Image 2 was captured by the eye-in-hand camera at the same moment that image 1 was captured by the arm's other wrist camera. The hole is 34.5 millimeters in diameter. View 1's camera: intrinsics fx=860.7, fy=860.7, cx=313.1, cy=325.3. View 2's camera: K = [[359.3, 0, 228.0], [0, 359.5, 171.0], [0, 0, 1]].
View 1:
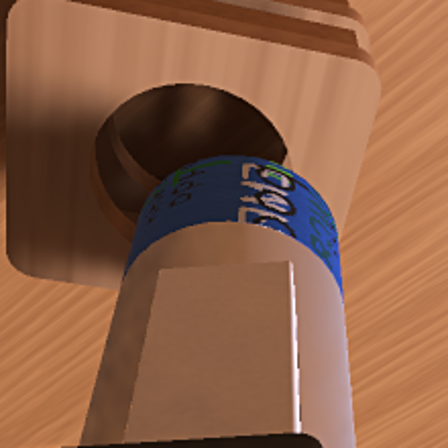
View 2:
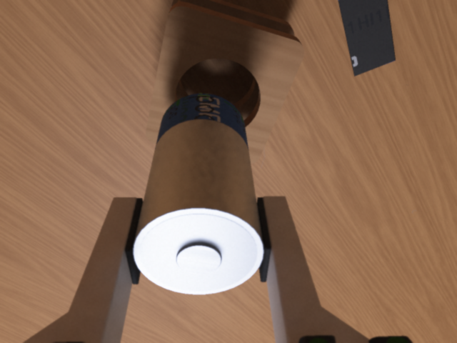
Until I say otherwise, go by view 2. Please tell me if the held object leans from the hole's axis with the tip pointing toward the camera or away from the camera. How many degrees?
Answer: away, 1°
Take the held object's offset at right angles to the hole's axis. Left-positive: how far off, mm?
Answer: 5.9 mm
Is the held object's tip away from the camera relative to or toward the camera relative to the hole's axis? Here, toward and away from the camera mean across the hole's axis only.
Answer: away
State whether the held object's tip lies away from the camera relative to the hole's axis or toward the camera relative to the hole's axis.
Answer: away
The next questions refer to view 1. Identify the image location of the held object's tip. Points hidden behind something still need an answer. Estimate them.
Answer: [237, 245]
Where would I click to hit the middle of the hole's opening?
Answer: [192, 180]
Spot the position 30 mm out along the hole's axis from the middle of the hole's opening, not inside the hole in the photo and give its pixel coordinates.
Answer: [177, 281]
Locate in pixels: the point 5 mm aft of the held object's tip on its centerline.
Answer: [236, 262]
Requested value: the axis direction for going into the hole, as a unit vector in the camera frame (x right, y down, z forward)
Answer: [-0.04, -0.62, 0.79]
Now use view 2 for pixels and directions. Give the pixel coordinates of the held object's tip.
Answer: [203, 132]
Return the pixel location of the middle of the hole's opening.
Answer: [218, 100]
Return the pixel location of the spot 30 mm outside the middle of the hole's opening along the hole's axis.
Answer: [219, 141]
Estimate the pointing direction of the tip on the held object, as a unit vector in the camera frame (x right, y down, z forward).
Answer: [-0.04, -0.60, 0.80]
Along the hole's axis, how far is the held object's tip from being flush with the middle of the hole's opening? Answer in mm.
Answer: 12.1 mm
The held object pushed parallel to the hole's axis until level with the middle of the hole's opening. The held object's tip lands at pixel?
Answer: [203, 116]
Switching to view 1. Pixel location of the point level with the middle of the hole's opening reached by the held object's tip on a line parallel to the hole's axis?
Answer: [240, 207]
